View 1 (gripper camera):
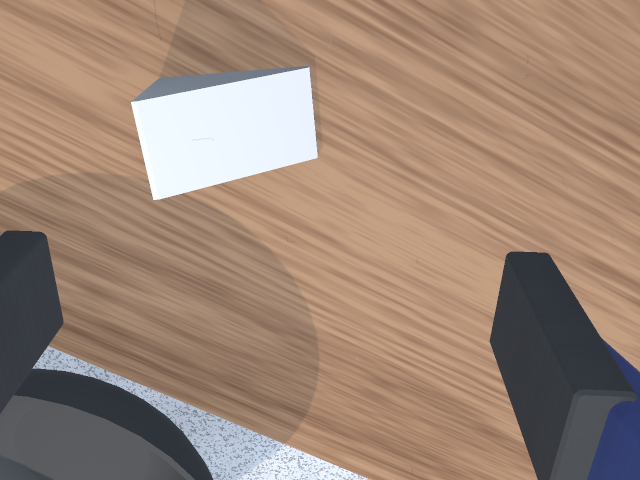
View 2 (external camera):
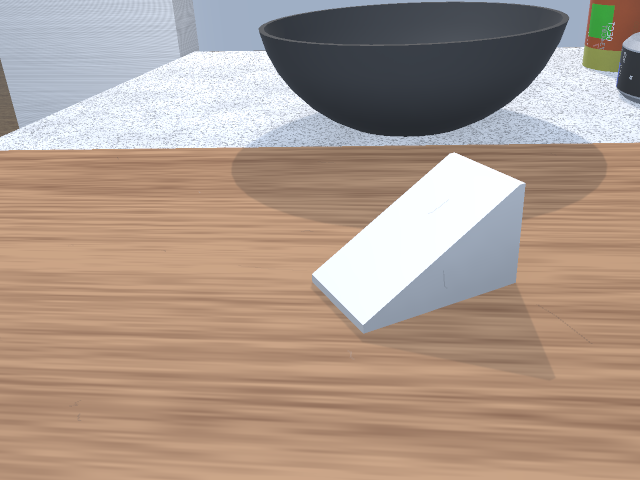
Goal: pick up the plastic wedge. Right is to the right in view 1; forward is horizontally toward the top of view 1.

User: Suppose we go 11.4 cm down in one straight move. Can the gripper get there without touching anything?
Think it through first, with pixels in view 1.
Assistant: Path of the gripper's tip: (275, 289) to (307, 117)
Height above the table: 13.0 cm to 1.6 cm
After 9.8 cm, a finger hits the plastic wedge at (159, 152).
Answer: No.
